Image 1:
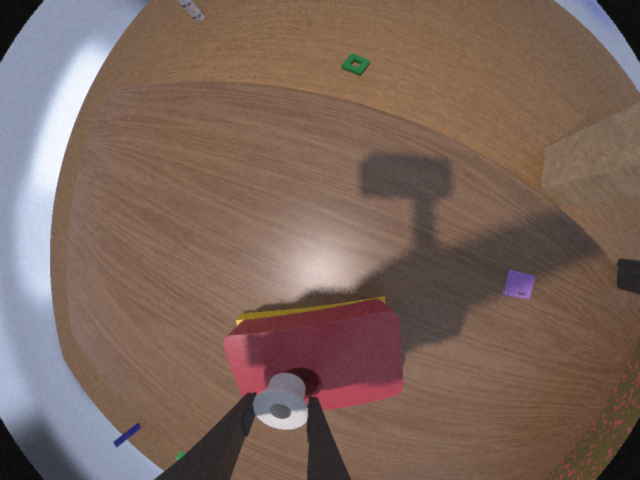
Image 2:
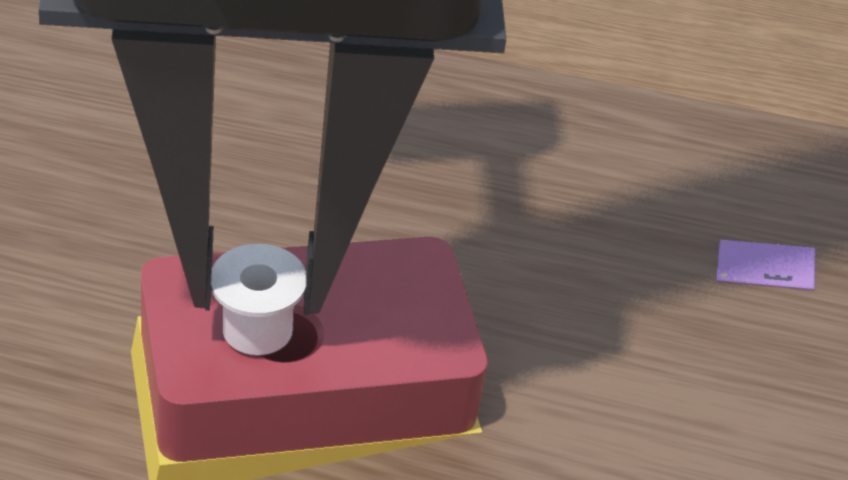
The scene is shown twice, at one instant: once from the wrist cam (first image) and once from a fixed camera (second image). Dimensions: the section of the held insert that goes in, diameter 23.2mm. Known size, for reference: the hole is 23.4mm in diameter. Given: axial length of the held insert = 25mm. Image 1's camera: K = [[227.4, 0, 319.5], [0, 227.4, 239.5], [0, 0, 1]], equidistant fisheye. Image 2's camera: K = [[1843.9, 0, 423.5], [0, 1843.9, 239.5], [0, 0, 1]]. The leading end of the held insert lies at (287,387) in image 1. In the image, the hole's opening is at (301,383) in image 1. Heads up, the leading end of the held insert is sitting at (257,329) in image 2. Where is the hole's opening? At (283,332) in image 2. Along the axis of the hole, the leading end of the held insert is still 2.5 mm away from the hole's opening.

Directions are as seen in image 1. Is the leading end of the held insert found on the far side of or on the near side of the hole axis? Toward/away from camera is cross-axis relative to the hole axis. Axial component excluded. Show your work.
Image 1: leading end at (287,387), hole at (301,383)
Image 2: leading end at (257,329), hole at (283,332)
Let g be the gap along the axis, d the offset away from image 1's camera, and s the offset to the right in image 1
s ≈ -8.4 mm
In image 1 it looks 3.5 mm out along the axis: 0.6 g + 0.8 d + 0.04 s = 3.5
In image 2 it looks 0.5 mm out along the axis: 0.68 g - 0.73 d - 0.1 s = 0.5
Solving: g = 2.6 mm, d = 2.9 mm
So: far side
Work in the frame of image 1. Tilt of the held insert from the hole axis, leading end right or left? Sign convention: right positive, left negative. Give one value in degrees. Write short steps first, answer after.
Leading end at (287,387)
20 mm back along its center line: (281,406)
If it were straight, that would be at (282,406)
The difference has a component of 1.1 px left
At about 1.79 px/mm, that's 1.1 / 1.79 = 0.6 mm
Its rear end leans asin(0.6 / 20) = 2° that way, so its leading end points right
So: 2
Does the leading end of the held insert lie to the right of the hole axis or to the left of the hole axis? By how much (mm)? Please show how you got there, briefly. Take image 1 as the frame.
Leading end at (287,387), hole at (301,383)
Gap along the axis ≈ 2.5 mm
Pushed straight in, it lands at (287,384)
Its miss has a component of 13.1 px left
Scale that way ≈ 1.56 px/mm
Offset = 13.1 / 1.56 = 8.4 mm
So: left, 8.4 mm
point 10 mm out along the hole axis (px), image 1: (299,393)
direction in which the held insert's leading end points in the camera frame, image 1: [0.03, 0.00, 1.00]
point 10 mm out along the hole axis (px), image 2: (285,312)
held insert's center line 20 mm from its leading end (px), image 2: (258,287)
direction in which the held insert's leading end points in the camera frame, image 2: [-0.08, 0.71, 0.70]
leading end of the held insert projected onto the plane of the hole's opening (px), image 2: (257,334)
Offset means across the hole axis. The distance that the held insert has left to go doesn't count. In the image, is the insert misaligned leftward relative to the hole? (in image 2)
Yes
